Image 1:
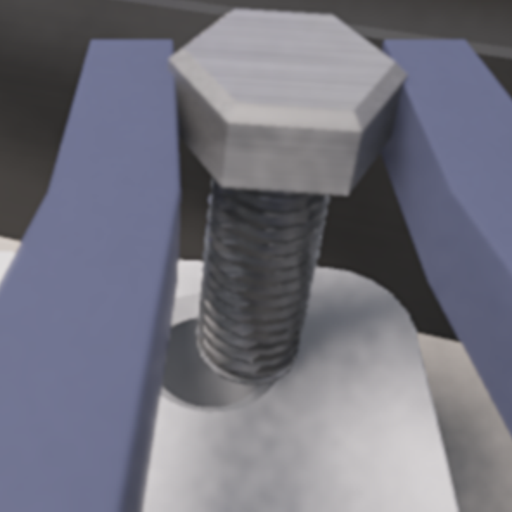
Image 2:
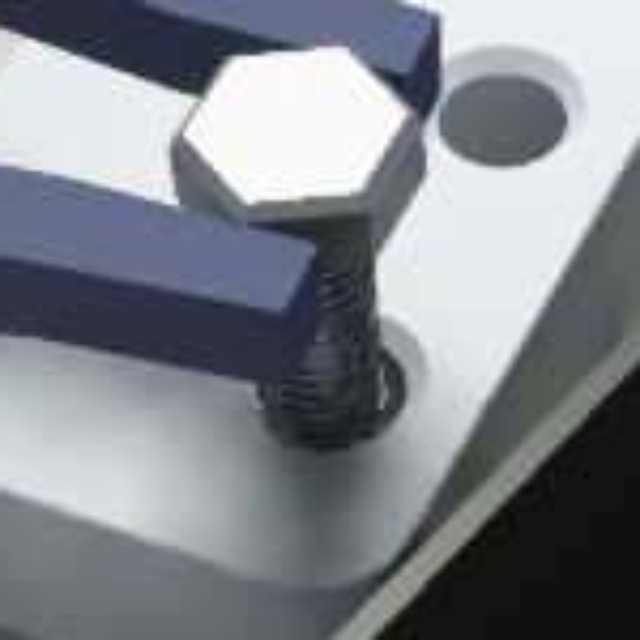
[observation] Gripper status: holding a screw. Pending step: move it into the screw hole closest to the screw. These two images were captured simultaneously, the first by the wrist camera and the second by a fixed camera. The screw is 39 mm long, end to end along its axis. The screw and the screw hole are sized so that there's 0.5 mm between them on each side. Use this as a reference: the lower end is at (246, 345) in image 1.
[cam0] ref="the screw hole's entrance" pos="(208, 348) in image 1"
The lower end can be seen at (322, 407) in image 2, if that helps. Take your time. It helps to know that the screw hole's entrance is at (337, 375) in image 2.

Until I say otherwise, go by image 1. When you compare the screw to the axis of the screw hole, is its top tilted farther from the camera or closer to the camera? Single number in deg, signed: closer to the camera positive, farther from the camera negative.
0
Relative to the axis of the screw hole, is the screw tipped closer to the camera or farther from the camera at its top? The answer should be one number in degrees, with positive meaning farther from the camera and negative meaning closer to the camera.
0
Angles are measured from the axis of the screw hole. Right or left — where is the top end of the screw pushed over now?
It is pushed over to the right.
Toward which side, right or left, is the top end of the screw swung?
right
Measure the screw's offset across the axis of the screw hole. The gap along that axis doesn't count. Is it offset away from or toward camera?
Away
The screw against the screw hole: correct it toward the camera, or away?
toward the camera
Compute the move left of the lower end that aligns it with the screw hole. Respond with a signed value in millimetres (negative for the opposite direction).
4.3
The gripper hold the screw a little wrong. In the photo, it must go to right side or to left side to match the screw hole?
Left side
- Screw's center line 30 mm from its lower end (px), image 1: (277, 136)
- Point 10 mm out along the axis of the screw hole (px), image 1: (212, 287)
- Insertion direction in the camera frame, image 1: [0.00, 0.82, 0.57]
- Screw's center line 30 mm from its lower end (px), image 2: (302, 194)
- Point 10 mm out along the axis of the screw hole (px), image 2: (332, 304)
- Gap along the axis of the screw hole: 0.3 mm
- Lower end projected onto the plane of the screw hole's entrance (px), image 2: (322, 409)
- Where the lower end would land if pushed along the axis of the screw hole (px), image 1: (246, 347)
